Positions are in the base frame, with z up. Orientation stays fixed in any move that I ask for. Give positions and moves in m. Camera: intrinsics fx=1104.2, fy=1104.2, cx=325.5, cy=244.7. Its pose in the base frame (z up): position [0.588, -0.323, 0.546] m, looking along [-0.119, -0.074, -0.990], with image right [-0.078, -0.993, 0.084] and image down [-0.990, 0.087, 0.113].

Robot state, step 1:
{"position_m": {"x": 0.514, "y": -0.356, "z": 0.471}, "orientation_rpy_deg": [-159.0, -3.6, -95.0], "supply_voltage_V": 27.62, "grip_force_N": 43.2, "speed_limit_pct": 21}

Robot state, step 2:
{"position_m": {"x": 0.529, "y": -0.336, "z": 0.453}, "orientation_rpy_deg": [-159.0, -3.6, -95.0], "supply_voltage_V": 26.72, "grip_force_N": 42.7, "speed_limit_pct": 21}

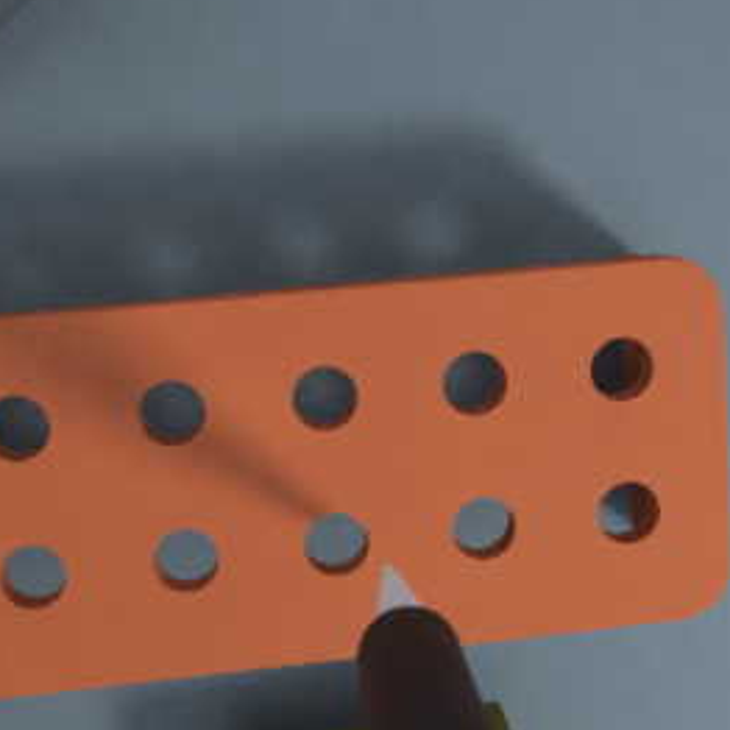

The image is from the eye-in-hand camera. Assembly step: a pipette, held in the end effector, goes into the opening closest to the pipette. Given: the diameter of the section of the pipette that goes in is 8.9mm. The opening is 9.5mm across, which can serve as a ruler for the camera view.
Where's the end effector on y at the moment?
-0.336 m

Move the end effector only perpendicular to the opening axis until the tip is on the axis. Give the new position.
{"x": 0.531, "y": -0.329, "z": 0.453}

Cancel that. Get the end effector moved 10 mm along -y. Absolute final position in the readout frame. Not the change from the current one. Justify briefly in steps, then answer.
Now at {"x": 0.529, "y": -0.336, "z": 0.453}
Move by {"x": 0.000, "y": -0.010, "z": 0.000}
x: 0.529 + 0.000 = 0.529
y: -0.336 - 0.010 = -0.346
z: 0.453 + 0.000 = 0.453
=> {"x": 0.529, "y": -0.346, "z": 0.453}
